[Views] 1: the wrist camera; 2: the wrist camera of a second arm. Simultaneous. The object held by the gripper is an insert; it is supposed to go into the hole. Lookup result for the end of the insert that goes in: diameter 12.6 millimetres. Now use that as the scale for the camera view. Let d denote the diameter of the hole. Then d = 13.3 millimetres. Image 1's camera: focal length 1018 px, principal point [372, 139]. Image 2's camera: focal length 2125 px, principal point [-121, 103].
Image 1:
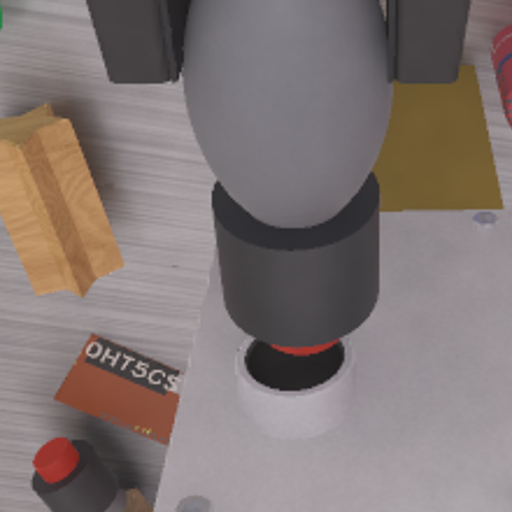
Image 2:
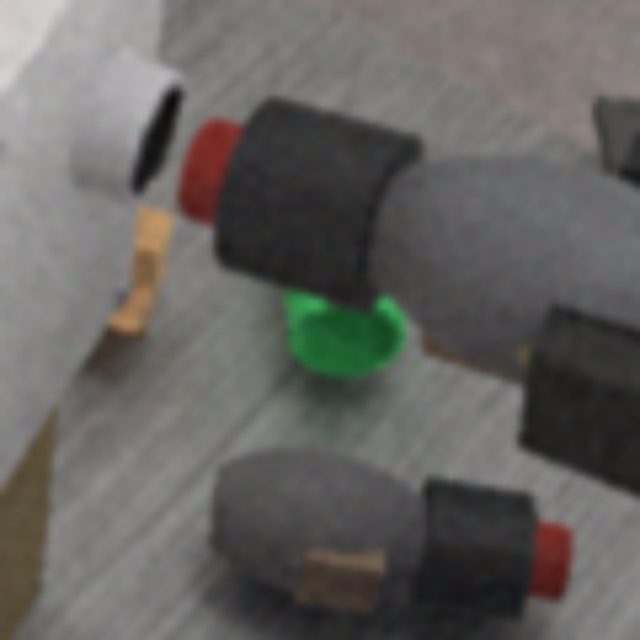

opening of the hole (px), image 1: [294, 355]
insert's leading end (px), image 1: [303, 321]
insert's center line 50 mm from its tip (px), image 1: [284, 5]
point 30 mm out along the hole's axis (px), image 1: [280, 174]
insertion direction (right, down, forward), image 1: [0.02, 0.87, 0.49]
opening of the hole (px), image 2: [157, 140]
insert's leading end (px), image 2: [199, 167]
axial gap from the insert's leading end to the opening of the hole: 6.1 mm
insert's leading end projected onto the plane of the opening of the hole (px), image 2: [151, 149]
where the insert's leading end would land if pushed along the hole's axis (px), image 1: [305, 355]
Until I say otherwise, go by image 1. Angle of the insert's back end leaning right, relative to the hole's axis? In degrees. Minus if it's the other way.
+0.5
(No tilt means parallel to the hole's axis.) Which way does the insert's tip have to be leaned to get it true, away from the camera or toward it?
Toward
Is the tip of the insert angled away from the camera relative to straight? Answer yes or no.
yes
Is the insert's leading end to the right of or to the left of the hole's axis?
right
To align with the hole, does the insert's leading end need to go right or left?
left
